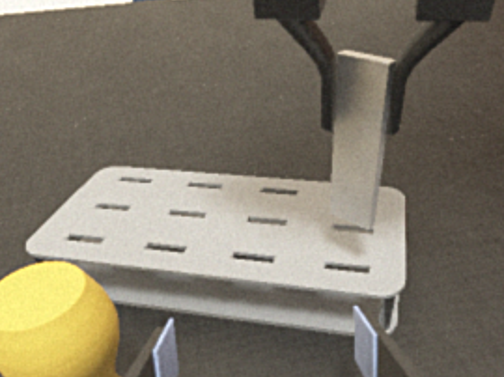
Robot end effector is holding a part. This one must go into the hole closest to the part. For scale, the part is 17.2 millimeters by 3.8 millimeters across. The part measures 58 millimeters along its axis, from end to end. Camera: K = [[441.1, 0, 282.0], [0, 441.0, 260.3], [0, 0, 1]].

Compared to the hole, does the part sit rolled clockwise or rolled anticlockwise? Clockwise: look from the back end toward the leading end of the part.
clockwise
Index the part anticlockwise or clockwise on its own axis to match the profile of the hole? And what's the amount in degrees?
anticlockwise, 28 degrees
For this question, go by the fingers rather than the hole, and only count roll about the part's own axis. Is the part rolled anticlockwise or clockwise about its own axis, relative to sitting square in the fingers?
clockwise
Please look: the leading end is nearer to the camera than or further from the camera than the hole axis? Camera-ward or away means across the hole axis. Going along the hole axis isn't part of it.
further
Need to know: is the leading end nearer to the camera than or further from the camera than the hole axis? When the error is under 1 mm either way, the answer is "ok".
further
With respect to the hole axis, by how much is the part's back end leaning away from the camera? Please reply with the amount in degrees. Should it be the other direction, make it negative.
0
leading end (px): [351, 219]
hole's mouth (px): [347, 266]
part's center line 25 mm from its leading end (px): [356, 159]
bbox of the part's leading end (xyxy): [329, 209, 374, 230]
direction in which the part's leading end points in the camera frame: [0.03, 0.75, 0.66]
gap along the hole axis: 0.0194 m
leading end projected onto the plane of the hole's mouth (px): [348, 258]
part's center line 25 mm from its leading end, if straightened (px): [356, 159]
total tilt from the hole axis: 0 degrees
